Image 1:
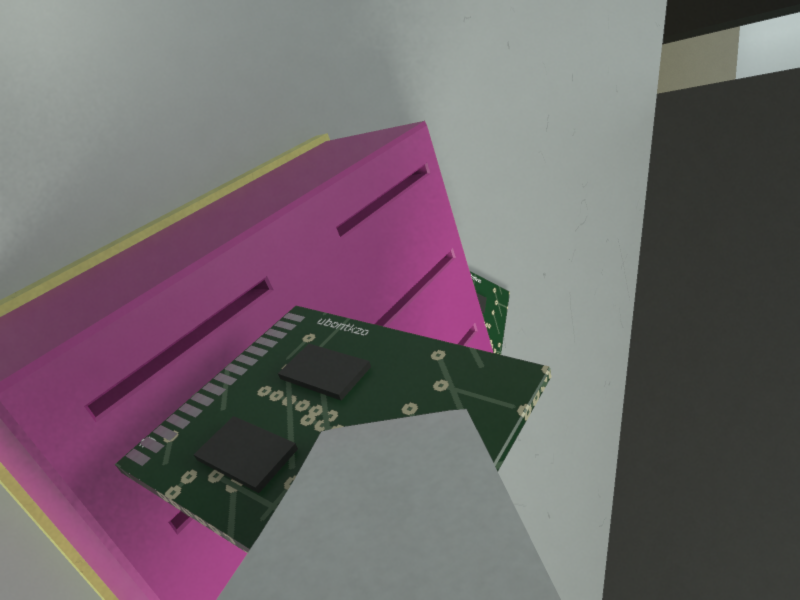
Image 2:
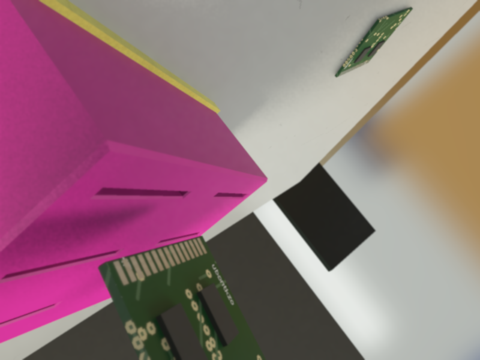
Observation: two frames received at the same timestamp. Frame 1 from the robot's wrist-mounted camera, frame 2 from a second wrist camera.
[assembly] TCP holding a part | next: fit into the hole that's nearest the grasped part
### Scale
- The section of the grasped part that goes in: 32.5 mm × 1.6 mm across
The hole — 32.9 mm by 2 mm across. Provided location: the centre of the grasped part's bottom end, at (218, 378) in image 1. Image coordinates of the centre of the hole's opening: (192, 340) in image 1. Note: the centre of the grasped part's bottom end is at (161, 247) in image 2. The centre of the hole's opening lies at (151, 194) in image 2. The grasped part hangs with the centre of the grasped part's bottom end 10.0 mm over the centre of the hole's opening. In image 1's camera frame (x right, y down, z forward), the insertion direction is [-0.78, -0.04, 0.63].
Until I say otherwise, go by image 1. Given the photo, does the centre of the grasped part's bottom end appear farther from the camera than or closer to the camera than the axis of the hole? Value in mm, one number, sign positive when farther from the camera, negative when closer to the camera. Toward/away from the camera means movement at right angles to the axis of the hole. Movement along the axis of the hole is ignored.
-0.7
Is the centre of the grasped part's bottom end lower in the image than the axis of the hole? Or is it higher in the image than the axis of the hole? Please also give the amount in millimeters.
lower, 4.6 mm
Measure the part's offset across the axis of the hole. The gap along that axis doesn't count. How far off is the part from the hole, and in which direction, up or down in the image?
4.6 mm down
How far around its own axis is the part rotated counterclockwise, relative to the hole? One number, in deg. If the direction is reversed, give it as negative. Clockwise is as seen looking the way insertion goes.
2.9
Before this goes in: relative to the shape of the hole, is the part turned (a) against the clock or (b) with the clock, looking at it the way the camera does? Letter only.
a
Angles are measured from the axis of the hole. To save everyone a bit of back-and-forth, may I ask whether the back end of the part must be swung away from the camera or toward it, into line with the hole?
Toward
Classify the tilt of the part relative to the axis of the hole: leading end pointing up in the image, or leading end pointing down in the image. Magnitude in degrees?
up, 6.1 degrees
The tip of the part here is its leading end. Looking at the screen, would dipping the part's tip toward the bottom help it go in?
Yes
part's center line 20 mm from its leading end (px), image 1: (326, 419)
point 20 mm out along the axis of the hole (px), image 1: (276, 353)
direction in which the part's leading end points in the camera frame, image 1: [-0.81, -0.17, 0.56]
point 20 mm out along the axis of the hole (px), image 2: (211, 280)
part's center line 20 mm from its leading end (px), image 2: (212, 352)
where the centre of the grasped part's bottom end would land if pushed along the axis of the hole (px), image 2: (131, 203)
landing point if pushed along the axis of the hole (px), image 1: (180, 369)
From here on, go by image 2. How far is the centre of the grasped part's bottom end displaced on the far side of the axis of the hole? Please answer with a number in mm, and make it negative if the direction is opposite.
-2.3
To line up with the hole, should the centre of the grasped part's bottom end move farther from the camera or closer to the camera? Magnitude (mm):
farther, 2.3 mm
